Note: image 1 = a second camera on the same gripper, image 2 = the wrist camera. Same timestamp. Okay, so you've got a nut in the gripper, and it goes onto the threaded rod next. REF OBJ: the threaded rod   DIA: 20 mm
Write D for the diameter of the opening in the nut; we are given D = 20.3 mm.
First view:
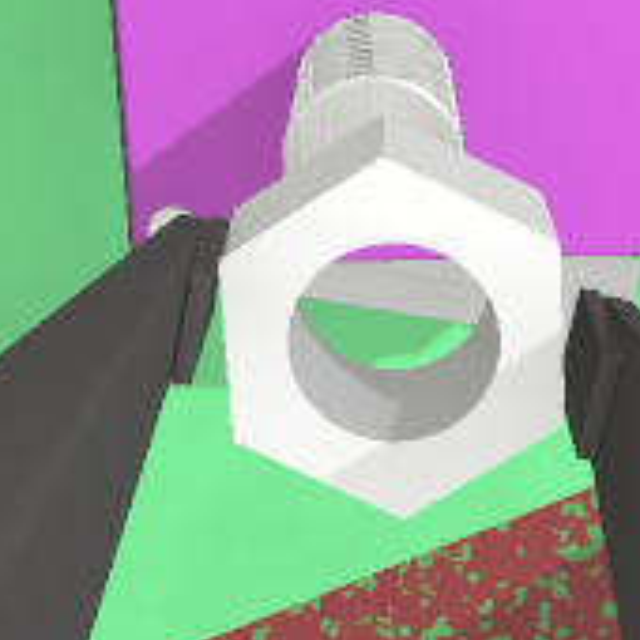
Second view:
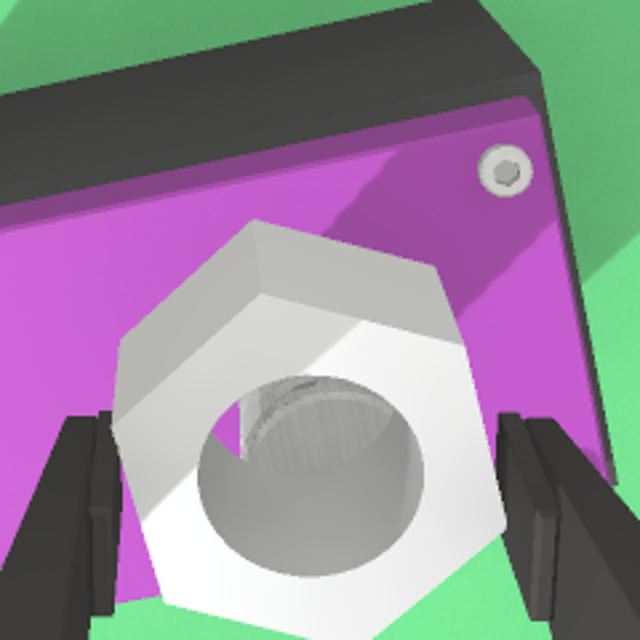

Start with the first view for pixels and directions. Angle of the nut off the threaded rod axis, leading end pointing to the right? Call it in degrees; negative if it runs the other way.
0.2
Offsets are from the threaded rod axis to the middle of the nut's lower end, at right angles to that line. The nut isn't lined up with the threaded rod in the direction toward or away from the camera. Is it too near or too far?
Too far
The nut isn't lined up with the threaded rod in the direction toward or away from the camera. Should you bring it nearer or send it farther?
Nearer
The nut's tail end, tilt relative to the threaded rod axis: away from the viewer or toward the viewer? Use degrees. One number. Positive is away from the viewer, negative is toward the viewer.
-2.8
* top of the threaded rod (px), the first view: [374, 163]
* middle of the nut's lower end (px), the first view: [393, 281]
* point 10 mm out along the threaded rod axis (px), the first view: [374, 195]
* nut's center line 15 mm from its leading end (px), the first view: [393, 335]
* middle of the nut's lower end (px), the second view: [297, 384]
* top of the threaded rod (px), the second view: [337, 480]
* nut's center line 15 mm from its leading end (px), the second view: [309, 465]
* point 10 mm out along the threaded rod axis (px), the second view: [346, 532]
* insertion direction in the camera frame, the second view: [0.03, -0.20, 0.98]
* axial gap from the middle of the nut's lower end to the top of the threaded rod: 2.4 mm
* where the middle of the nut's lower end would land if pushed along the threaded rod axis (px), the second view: [296, 373]
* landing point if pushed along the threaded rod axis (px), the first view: [393, 272]
